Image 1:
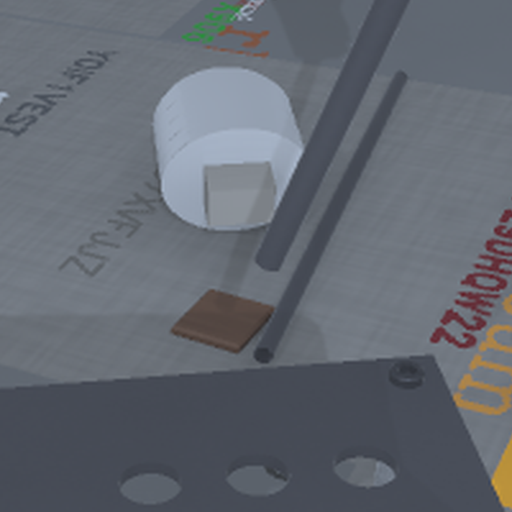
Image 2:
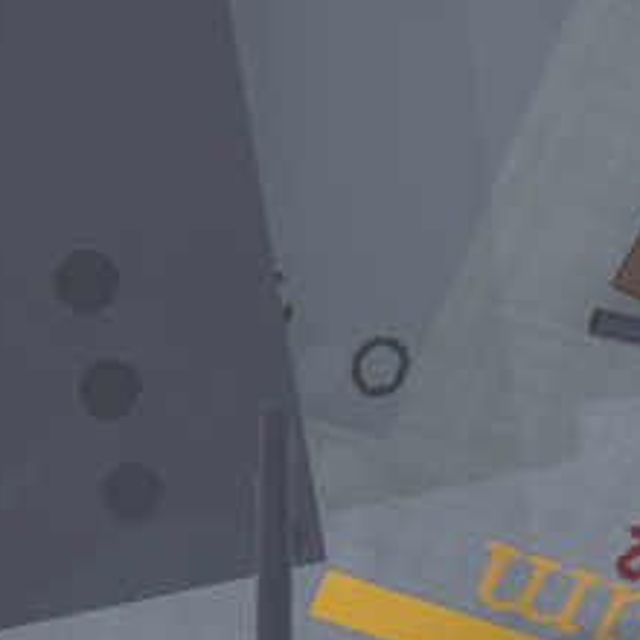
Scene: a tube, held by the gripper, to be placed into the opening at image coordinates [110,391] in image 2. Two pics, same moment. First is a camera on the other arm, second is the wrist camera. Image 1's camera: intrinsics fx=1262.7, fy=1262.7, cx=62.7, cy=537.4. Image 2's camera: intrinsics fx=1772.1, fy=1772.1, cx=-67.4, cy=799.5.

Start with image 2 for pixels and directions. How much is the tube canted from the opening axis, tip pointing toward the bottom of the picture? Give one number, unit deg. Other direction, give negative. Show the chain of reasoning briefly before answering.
Tip at [275, 422]
30 mm back along its center line: [274, 570]
If it were straight, that would be at [295, 492]
The difference has a component of 83.4 px toward the bottom of the picture
At about 8.52 px/mm, that's 83.4 / 8.52 = 9.8 mm
Its rear end leans asin(9.8 / 30) = 19° that way, so its tip points toward the top of the picture
Answer: -19

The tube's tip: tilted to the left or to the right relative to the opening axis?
Right

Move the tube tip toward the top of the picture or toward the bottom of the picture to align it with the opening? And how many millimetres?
1.6 mm down
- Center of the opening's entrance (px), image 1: [257, 474]
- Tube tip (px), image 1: [267, 262]
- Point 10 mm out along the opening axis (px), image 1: [261, 417]
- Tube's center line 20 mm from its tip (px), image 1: [326, 139]
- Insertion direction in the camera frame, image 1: [0.06, 0.73, 0.68]
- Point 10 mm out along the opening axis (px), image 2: [109, 409]
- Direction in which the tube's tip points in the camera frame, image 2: [0.14, -0.71, 0.69]
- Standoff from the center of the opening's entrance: 21.1 mm
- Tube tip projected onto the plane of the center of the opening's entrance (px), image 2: [263, 382]
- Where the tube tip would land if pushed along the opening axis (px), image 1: [260, 384]
